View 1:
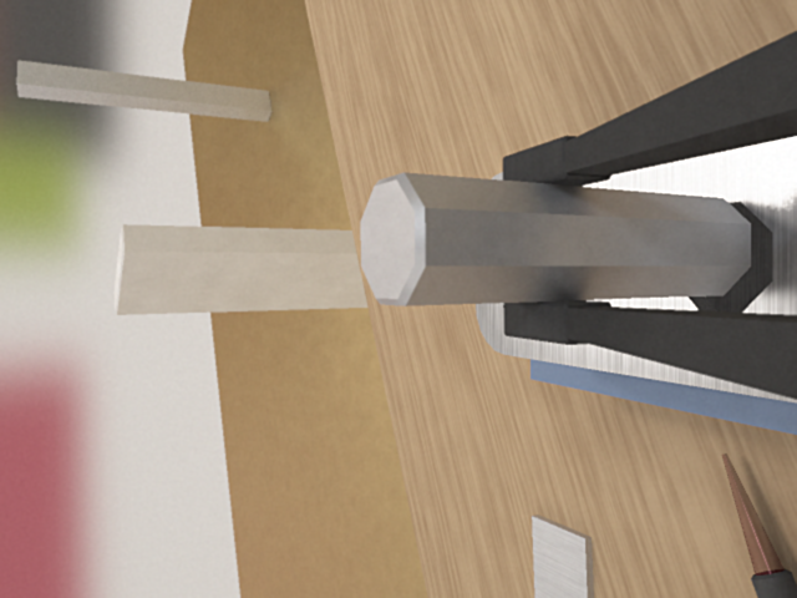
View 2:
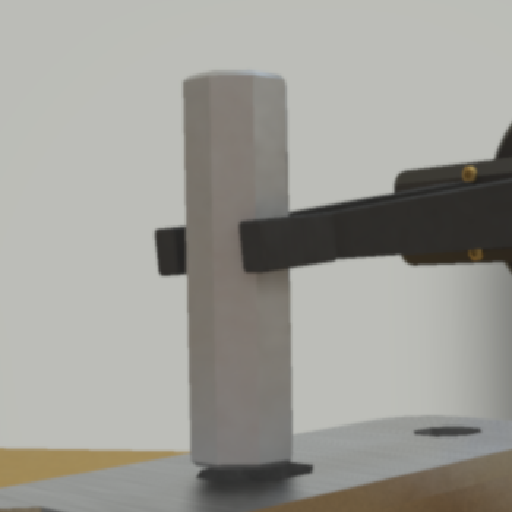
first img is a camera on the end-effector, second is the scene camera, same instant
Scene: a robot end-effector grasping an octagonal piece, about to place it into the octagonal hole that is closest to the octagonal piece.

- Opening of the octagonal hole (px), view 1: (719, 258)
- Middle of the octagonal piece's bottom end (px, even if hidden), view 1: (708, 247)
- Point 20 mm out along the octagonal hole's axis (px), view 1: (658, 258)
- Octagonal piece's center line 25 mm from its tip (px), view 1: (633, 246)
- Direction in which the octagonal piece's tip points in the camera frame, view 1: [0.88, -0.02, 0.48]
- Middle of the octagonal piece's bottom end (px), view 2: (242, 462)
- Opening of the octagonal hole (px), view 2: (255, 471)
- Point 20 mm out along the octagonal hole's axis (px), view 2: (251, 382)
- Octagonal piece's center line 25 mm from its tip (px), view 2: (240, 350)
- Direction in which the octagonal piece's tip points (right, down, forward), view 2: [0.02, 1.00, 0.04]
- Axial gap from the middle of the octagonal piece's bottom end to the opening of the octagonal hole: 2.0 mm
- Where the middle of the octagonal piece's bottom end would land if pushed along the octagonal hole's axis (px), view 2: (243, 471)
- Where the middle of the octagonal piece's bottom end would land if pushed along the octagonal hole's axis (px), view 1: (714, 247)
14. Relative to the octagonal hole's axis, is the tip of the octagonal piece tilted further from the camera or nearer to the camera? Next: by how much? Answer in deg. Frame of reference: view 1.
Further, 2°
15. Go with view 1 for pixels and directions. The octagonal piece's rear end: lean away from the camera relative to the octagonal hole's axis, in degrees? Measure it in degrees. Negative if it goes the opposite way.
-2
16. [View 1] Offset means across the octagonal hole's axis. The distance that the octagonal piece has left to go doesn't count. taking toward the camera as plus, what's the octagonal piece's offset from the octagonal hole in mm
-1.5 mm
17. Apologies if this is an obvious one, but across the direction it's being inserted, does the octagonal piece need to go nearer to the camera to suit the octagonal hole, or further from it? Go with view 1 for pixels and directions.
nearer
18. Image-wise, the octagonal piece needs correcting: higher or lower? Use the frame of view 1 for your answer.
Lower
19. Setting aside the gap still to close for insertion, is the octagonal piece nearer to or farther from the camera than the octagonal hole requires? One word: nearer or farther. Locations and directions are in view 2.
farther
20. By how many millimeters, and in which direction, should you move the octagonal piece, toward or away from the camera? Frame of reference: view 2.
1.1 mm toward the camera
